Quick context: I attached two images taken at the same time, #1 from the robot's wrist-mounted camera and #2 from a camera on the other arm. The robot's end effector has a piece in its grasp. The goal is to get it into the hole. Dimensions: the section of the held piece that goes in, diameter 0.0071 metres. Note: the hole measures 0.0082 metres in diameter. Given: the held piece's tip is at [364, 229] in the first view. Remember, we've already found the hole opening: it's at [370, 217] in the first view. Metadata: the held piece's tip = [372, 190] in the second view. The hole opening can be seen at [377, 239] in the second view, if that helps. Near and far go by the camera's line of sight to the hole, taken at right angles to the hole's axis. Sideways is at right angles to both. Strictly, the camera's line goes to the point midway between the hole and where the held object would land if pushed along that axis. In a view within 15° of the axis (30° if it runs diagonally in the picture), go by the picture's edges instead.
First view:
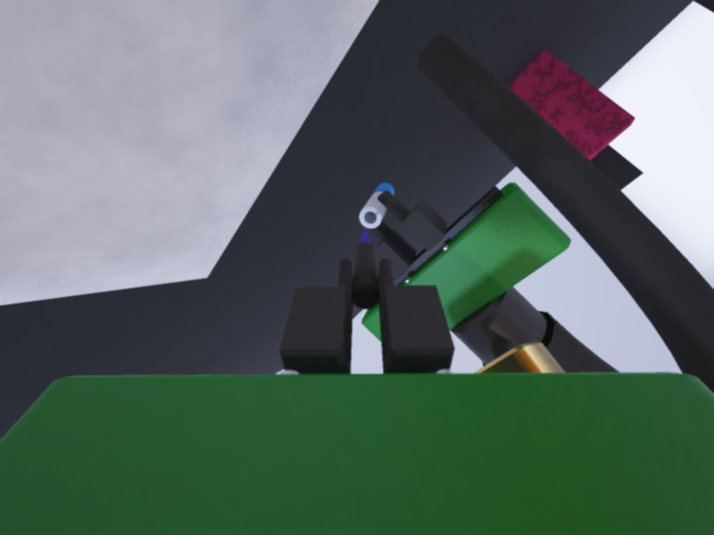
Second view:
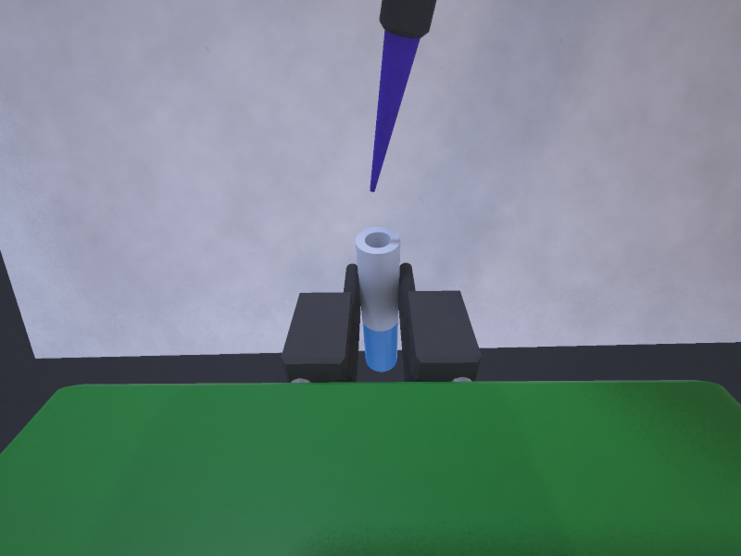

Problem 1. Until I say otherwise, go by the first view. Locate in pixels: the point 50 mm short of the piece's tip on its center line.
[365, 262]
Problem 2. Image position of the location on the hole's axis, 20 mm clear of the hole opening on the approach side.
[363, 229]
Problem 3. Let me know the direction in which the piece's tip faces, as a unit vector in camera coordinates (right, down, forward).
[0.02, -0.39, 0.92]
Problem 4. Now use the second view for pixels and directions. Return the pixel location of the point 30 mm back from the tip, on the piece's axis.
[396, 66]
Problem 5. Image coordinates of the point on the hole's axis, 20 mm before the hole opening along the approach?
[376, 179]
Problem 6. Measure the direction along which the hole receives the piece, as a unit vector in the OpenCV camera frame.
[0.04, 0.73, 0.68]
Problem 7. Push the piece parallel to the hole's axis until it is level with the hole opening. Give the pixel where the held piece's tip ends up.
[374, 241]
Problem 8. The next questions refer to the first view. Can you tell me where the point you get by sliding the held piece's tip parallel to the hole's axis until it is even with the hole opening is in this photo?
[370, 220]
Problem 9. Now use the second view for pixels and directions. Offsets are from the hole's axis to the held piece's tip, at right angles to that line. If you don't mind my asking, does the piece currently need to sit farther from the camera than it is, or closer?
farther
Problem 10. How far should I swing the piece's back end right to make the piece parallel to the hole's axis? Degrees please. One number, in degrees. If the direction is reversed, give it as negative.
-11.3
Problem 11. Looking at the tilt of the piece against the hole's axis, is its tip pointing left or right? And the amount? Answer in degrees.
left, 11.3°
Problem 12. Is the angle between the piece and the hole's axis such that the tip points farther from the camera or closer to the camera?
farther
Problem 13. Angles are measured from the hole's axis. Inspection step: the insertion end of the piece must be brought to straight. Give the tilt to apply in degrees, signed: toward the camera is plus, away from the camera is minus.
6.0°
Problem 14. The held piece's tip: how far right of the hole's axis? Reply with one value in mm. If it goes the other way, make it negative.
-1
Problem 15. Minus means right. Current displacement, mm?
1 mm
